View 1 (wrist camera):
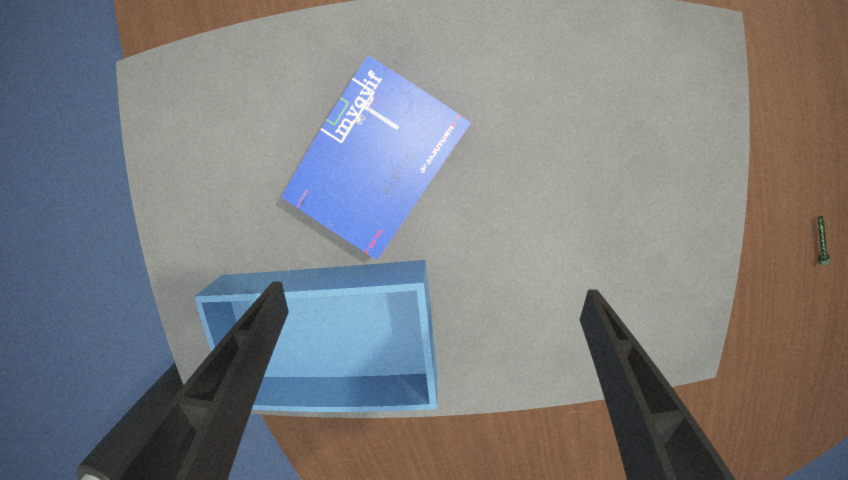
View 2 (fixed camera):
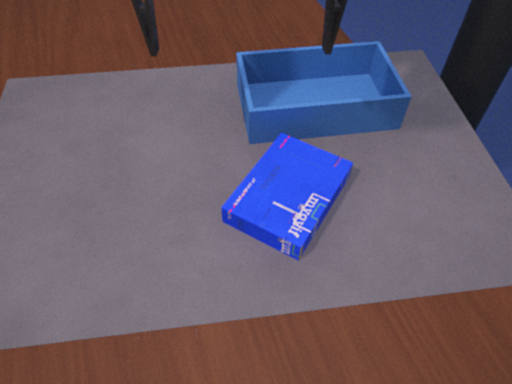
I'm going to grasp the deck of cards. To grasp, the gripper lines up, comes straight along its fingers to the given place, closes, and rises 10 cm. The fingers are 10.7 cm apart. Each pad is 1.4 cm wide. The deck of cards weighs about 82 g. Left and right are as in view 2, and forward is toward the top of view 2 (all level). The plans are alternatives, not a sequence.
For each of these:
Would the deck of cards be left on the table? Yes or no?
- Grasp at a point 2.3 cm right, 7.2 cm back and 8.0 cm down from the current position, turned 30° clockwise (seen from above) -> Yes
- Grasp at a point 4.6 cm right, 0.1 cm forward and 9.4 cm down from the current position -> Yes
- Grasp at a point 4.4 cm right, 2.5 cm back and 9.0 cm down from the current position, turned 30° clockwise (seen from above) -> No
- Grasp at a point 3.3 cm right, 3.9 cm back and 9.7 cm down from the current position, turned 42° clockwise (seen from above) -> No
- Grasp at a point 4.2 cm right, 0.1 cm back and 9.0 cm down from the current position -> Yes
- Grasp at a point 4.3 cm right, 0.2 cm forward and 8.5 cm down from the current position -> Yes
